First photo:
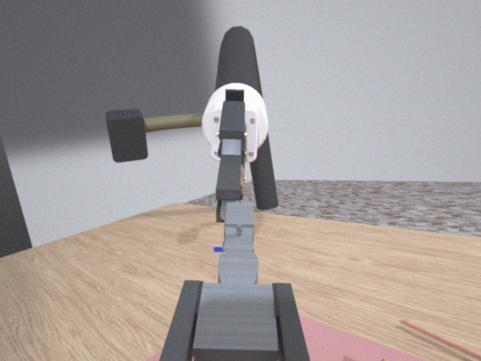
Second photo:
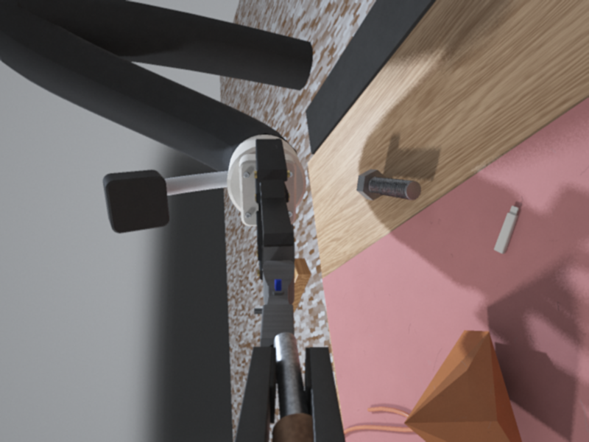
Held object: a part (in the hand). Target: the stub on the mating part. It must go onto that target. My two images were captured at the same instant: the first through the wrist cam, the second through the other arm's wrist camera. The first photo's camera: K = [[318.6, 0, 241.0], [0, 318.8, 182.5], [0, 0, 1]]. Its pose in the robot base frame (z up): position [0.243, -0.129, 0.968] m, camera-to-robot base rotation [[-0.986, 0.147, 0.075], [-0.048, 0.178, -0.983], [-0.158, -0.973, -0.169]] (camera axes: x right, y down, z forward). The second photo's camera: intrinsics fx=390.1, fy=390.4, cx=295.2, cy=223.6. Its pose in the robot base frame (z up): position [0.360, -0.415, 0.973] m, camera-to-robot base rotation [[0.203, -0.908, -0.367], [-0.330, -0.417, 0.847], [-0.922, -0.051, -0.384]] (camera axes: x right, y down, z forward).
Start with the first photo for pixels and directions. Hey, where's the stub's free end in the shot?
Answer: (229, 214)
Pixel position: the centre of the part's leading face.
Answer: (239, 212)
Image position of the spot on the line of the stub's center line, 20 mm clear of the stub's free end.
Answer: (227, 233)
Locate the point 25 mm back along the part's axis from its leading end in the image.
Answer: (238, 238)
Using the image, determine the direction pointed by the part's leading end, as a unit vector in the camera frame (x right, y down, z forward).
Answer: [0.01, -0.47, 0.88]
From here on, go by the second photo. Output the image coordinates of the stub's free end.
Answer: (285, 344)
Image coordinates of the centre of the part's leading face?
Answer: (277, 355)
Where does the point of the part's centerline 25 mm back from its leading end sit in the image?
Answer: (278, 314)
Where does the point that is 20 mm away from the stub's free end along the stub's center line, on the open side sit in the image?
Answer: (281, 311)
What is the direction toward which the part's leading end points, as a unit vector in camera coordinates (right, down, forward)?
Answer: [0.03, 0.39, -0.92]
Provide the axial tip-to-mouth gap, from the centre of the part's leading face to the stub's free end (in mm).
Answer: 1 mm
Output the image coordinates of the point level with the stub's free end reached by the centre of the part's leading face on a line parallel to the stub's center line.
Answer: (277, 358)
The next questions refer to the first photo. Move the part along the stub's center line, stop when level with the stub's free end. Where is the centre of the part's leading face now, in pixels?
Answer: (239, 210)
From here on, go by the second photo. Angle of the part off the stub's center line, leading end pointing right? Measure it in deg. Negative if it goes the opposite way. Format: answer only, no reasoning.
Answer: -4
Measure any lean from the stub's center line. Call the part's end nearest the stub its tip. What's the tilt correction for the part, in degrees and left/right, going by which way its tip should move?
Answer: 4° right
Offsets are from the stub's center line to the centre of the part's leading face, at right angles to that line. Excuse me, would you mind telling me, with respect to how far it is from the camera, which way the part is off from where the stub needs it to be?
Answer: Too far from the camera
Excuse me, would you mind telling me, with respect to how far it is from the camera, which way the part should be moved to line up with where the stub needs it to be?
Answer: Nearer the camera
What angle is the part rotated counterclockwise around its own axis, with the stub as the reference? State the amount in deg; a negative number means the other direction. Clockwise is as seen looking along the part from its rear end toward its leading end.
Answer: 0
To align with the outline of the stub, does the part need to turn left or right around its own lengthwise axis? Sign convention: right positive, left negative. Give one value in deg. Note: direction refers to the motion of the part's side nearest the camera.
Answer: 0
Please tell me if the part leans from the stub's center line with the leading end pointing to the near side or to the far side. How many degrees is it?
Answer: Near side, 1°
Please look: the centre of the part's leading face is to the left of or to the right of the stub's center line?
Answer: Left
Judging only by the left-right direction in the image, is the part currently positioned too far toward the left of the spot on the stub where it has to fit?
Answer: Yes
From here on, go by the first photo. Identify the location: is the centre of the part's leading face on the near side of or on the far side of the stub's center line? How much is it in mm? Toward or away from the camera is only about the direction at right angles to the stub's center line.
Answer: Near side, 3 mm
